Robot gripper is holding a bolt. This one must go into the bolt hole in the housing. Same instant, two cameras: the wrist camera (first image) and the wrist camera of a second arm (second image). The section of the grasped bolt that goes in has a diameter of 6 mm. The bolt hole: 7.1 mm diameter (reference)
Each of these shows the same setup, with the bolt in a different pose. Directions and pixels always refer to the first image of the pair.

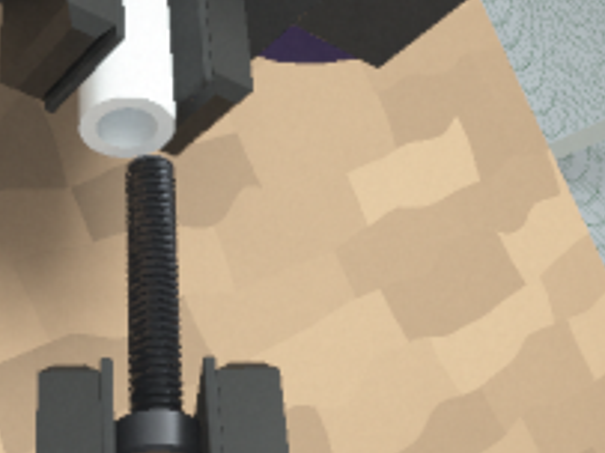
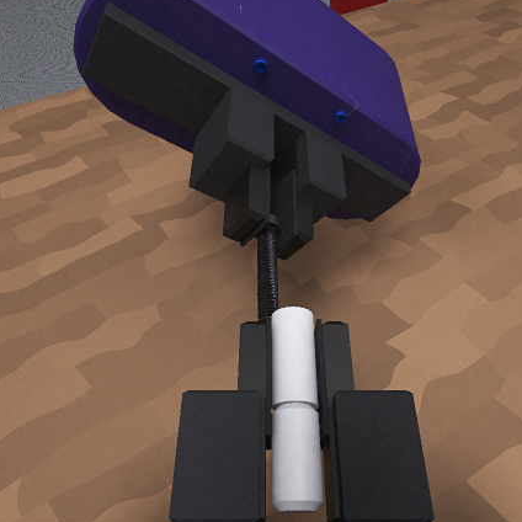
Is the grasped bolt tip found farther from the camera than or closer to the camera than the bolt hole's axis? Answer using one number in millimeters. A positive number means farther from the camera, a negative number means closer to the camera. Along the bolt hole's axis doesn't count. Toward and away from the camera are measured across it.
7

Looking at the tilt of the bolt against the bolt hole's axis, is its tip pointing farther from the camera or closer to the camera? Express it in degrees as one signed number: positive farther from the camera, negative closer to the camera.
-3

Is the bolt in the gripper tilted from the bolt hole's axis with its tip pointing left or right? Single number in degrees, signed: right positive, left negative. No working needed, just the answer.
1

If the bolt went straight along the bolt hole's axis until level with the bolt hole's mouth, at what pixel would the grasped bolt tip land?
x=149, y=165

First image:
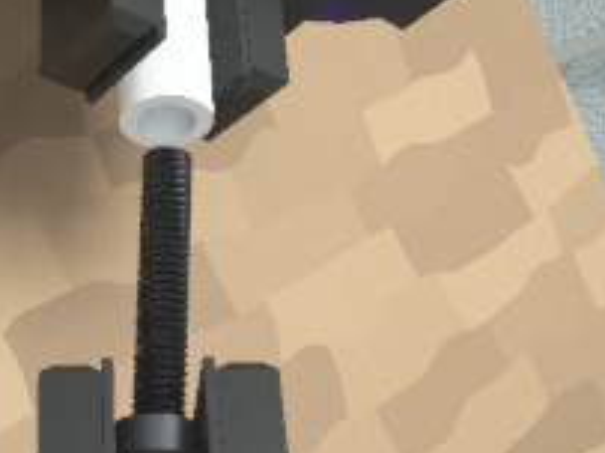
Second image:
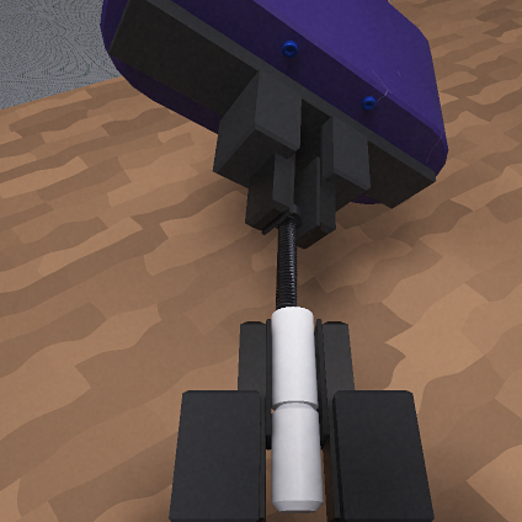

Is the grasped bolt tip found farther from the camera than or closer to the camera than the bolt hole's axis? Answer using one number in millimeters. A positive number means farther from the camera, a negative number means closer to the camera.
3

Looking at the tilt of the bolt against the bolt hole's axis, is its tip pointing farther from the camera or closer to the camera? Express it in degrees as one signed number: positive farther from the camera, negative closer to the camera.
-2

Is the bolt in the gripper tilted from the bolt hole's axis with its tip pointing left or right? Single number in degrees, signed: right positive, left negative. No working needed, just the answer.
4

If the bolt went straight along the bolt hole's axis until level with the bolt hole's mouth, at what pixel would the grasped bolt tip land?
x=166, y=134

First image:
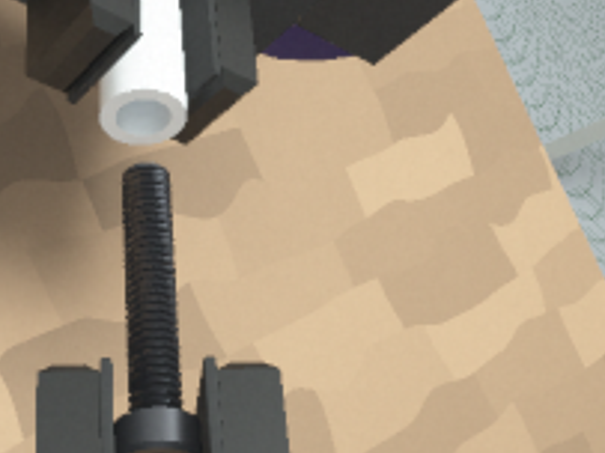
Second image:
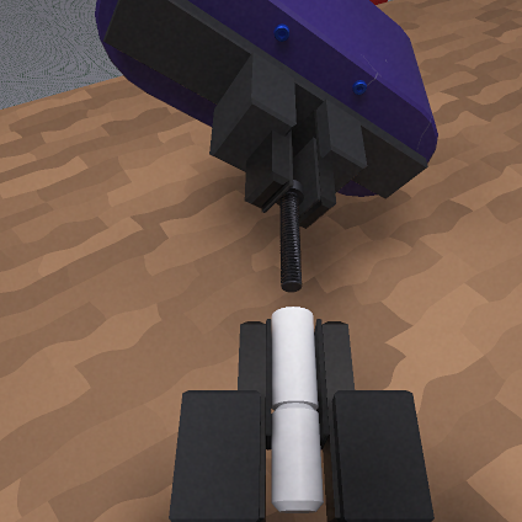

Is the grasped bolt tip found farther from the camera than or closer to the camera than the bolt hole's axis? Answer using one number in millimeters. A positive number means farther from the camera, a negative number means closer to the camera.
0

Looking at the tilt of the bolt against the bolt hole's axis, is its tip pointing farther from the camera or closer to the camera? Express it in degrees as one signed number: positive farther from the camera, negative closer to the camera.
0

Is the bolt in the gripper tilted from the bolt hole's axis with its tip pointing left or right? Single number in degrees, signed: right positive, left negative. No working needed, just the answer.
0

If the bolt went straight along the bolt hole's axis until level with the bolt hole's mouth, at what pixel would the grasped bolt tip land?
x=143, y=117

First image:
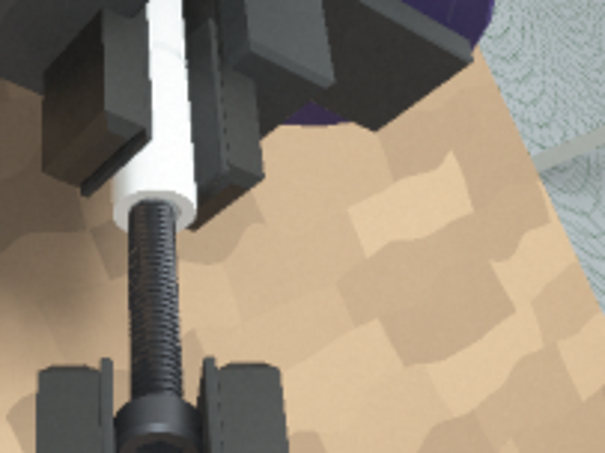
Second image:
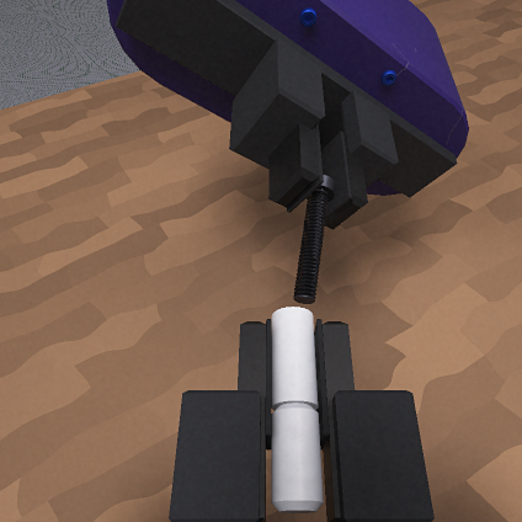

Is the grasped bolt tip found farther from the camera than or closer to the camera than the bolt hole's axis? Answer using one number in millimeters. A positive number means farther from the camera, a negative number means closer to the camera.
-4

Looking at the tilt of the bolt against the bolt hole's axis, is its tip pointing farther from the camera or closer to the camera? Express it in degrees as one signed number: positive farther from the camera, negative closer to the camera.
14

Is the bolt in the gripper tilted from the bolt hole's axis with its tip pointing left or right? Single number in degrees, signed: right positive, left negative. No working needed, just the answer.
1

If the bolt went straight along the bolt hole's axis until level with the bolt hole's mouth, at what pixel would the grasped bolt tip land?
x=150, y=194
